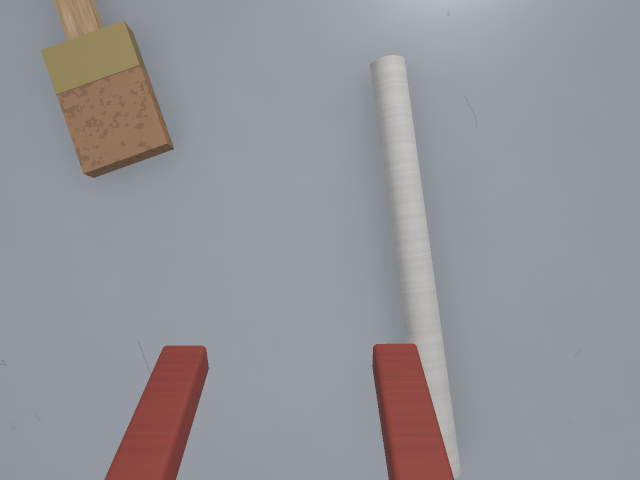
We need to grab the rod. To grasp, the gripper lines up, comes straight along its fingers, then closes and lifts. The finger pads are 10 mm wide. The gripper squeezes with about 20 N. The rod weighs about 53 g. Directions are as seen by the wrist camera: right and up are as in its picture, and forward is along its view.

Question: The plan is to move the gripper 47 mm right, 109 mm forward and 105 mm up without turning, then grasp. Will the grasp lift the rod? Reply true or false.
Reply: true

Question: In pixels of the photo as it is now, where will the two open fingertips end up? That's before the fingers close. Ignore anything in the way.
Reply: [341, 113] and [438, 112]

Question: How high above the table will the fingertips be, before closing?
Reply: 9 mm

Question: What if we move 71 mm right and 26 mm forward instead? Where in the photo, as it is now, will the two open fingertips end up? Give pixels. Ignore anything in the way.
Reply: [415, 341] and [556, 339]

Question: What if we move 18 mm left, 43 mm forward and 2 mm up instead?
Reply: [186, 326] and [315, 325]

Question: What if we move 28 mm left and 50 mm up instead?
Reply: [117, 199] and [282, 198]

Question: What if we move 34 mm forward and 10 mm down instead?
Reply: [227, 363] and [363, 362]

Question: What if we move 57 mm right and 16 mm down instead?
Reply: [388, 409] and [553, 407]

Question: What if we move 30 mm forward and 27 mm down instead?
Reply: [225, 411] and [364, 410]

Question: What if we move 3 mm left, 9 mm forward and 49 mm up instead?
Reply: [204, 205] and [360, 204]
